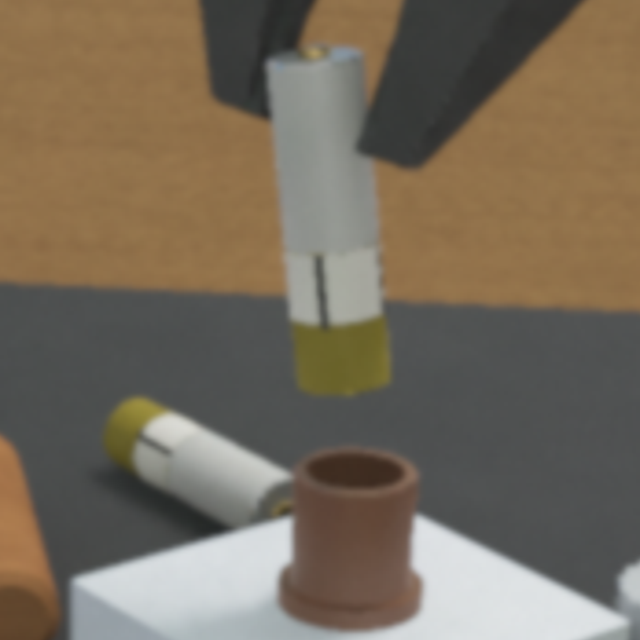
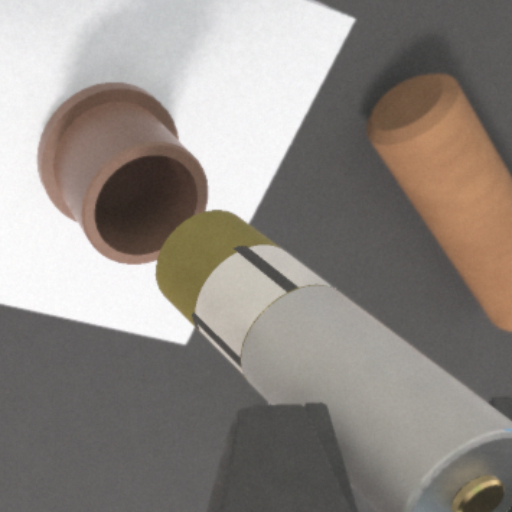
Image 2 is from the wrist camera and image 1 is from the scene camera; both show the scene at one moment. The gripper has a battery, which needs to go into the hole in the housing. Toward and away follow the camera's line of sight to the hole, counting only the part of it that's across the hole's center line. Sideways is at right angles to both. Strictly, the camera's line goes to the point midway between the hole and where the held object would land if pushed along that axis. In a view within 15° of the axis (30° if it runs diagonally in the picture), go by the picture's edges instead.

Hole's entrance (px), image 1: [355, 470]
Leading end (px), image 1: [344, 383]
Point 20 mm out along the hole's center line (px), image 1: [361, 348]
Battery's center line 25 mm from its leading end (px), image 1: [330, 223]
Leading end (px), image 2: [201, 258]
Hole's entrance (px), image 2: [146, 206]
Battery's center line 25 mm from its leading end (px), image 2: [310, 353]
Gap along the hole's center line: 13 mm
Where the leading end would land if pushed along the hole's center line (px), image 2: [170, 219]
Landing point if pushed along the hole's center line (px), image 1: [341, 460]
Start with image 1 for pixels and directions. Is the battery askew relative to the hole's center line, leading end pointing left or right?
Right
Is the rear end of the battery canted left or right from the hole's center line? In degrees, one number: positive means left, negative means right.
7
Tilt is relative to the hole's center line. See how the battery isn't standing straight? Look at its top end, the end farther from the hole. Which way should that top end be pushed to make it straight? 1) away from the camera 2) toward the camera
2
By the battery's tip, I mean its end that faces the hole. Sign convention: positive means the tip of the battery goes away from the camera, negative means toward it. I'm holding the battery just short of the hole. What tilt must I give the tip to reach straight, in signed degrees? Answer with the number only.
4
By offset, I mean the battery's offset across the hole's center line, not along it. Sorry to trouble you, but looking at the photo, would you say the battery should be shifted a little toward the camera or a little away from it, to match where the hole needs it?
toward
